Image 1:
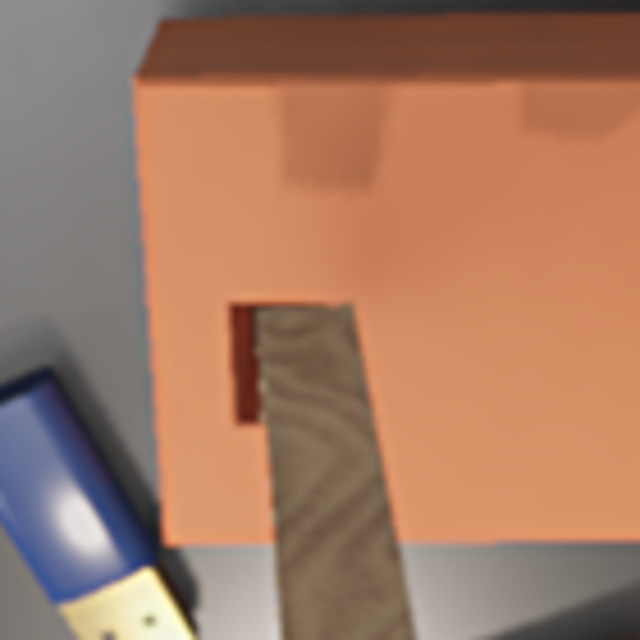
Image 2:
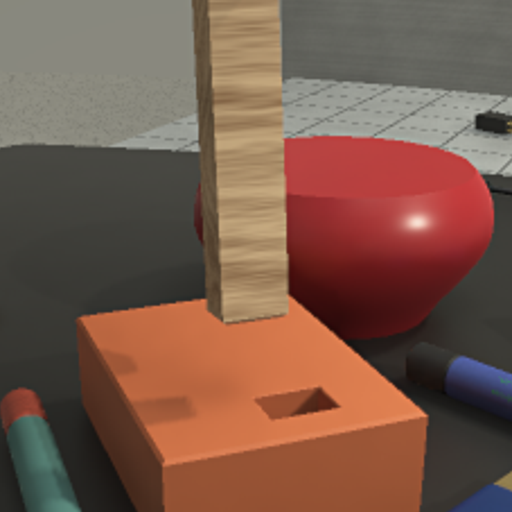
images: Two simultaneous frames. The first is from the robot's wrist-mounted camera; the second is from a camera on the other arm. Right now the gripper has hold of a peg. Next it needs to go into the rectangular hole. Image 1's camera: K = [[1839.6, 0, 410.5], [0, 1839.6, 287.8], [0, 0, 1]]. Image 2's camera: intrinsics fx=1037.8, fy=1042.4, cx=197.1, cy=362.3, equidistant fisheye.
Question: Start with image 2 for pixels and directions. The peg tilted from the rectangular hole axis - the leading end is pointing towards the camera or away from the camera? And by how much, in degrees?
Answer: towards, 5°
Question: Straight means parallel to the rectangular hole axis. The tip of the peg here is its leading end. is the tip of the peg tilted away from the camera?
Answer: no
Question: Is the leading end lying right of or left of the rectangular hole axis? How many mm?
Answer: left, 8.9 mm
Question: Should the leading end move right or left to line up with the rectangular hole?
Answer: right
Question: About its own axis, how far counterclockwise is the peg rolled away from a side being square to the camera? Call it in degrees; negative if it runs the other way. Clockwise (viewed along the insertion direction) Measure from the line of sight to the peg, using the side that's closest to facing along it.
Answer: 21
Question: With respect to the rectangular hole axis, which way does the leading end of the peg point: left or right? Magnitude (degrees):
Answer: right, 2°
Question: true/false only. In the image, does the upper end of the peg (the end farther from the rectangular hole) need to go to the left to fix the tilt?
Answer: false
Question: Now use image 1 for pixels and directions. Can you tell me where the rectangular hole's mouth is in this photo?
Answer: (280, 364)
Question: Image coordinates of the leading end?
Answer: (308, 364)
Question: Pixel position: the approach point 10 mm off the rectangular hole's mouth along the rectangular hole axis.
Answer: (274, 410)
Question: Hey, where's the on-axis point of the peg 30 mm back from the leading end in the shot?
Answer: (330, 541)
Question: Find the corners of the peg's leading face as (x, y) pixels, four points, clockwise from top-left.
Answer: (266, 312), (343, 307), (348, 414), (273, 419)
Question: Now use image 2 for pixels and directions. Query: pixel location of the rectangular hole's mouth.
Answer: (296, 402)
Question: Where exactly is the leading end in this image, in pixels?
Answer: (247, 316)
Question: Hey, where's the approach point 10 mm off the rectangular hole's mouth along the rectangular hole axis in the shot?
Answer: (296, 352)
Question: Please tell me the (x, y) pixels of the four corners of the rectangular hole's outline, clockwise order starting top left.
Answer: (252, 397), (318, 385), (340, 407), (271, 419)
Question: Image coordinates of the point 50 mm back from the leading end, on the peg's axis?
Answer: (236, 33)
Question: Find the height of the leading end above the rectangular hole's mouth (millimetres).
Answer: 16.8 mm
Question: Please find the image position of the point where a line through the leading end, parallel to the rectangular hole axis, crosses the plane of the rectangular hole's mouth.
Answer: (248, 400)
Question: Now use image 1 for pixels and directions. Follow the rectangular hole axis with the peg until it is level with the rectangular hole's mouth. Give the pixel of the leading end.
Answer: (315, 289)
